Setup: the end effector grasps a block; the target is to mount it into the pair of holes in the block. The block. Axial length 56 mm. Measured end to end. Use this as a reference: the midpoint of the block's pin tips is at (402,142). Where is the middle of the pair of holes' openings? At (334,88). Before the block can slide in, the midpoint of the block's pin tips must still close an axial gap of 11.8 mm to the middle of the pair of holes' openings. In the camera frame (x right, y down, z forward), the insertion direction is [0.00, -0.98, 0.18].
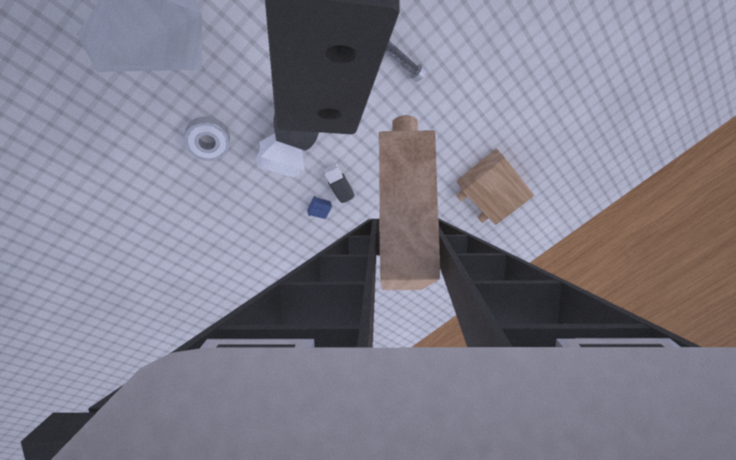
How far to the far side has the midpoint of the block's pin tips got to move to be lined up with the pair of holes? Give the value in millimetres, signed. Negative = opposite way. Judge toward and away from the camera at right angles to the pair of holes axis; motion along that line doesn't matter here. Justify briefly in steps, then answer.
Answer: Leading end at (402,142), pair of holes at (334,88)
Gap along the axis ≈ 11.8 mm
Pushed straight in, it lands at (402,114)
Its miss has a component of 26.3 px to the far side
Scale that way ≈ 1.25 px/mm
Offset = 26.3 / 1.25 = 21.0 mm
So: -21.0
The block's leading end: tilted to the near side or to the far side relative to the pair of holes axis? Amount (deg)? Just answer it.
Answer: 0°
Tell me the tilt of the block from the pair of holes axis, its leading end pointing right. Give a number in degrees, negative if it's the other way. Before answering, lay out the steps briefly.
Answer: Leading end at (402,142)
50 mm back along its center line: (404,270)
If it were straight, that would be at (404,270)
The difference has a component of 0.7 px right
At about 2.71 px/mm, that's 0.7 / 2.71 = 0.3 mm
Its back end leans asin(0.3 / 50) = 0° that way
So: 0
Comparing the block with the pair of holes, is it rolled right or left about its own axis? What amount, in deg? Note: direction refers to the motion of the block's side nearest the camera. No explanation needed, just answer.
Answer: left, 12°
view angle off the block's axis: 68°
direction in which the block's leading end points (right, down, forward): [0.00, -0.98, 0.18]
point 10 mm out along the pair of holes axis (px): (334,115)
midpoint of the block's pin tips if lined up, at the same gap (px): (333,119)
